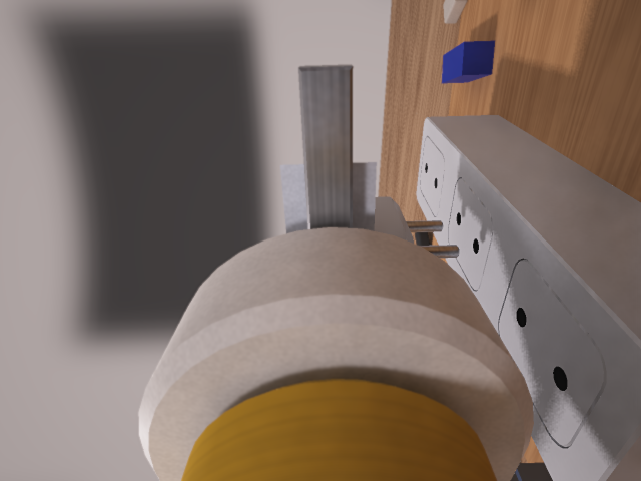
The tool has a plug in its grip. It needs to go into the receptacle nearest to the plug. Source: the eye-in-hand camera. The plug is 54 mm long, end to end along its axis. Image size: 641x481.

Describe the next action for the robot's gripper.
Roll the plug 4 degrees clockwise, as seen from its tail end. Move the plug 1.9 mm toward the top of the picture and 2.6 mm away from the viewer. Then guide it straight in.

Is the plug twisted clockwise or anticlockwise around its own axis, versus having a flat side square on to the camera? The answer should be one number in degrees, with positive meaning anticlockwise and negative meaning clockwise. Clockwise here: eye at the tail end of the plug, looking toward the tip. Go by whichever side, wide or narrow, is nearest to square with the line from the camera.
-28
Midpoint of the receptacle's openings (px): [466, 231]
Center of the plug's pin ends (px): [449, 237]
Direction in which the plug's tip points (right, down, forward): [1.00, -0.03, -0.01]
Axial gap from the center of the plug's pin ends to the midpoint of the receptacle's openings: 7.3 mm
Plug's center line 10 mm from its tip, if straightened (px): [421, 238]
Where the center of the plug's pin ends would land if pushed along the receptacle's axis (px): [469, 237]
